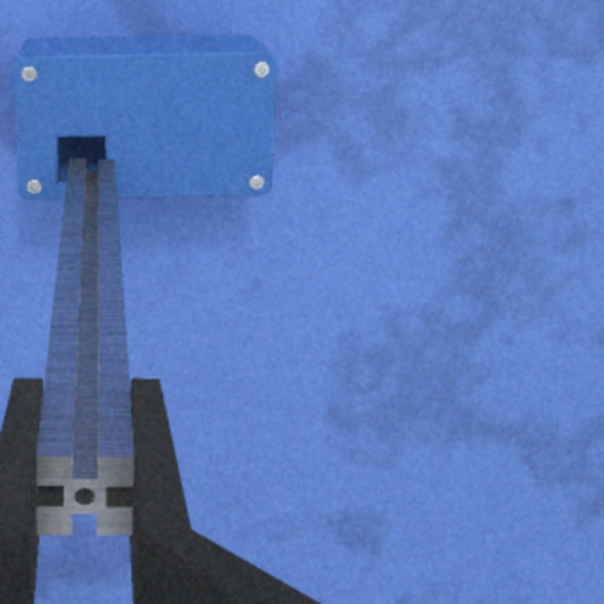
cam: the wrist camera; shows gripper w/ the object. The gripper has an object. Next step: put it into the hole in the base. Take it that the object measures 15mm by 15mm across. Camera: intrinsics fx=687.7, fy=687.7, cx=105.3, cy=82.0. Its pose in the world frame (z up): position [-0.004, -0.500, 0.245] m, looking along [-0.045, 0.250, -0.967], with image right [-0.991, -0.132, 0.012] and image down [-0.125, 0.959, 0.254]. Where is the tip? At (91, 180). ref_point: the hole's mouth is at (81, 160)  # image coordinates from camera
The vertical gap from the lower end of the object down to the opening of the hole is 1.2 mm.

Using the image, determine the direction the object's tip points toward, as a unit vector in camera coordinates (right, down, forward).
[-0.01, -0.25, 0.97]

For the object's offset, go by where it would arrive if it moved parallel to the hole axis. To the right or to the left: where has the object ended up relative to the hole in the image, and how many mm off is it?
To the right, 4 mm

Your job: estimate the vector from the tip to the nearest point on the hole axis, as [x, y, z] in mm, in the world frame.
[4.1, -6.0, 0.0]

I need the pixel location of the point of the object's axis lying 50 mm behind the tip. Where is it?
(90, 254)

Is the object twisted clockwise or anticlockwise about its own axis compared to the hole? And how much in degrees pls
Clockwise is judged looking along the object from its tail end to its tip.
Clockwise, 2.0°

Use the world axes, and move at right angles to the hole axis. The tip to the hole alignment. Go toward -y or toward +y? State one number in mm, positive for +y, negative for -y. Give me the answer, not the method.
-6

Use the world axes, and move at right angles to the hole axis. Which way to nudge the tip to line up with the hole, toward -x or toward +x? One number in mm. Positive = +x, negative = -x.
4

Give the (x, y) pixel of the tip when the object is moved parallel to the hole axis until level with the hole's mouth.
(91, 178)

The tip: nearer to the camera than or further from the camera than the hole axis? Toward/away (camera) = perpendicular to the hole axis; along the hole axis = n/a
Further

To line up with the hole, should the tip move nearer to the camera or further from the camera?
Nearer

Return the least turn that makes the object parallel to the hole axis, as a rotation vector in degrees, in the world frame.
[0, 0, 0]
